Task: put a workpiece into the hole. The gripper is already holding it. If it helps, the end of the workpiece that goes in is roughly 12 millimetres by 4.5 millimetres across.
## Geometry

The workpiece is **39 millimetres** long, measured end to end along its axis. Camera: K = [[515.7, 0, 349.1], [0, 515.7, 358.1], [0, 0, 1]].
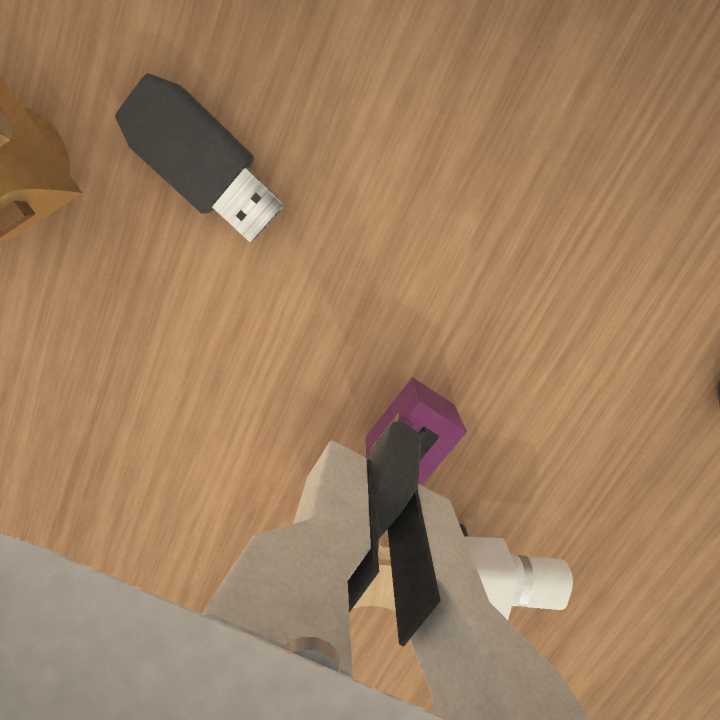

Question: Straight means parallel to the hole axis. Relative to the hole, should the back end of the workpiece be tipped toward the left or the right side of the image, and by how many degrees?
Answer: Toward the right side, 7 degrees

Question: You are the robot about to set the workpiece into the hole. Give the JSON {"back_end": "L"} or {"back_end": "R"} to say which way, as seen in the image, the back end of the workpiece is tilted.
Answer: {"back_end": "L"}

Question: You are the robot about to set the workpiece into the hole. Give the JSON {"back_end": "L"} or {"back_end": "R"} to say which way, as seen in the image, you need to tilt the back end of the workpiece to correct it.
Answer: {"back_end": "R"}

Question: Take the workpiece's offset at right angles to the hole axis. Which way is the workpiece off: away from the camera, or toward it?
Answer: toward

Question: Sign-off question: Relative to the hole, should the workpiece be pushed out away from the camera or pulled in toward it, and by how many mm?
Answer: Out away from the camera, 5 mm

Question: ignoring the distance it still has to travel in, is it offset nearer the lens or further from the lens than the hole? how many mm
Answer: nearer the lens, 5 mm

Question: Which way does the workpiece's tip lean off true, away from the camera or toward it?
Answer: Away

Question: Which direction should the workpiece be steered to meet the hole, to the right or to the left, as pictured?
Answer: It should be steered to the right.

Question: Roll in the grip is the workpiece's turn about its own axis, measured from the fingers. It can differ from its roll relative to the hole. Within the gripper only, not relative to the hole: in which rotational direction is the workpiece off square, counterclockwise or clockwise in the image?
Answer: Clockwise

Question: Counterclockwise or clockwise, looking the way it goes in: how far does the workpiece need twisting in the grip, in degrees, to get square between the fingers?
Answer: counterclockwise, 4 degrees

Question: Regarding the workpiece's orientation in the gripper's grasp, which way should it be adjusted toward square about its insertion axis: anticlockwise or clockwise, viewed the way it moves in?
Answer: Anticlockwise
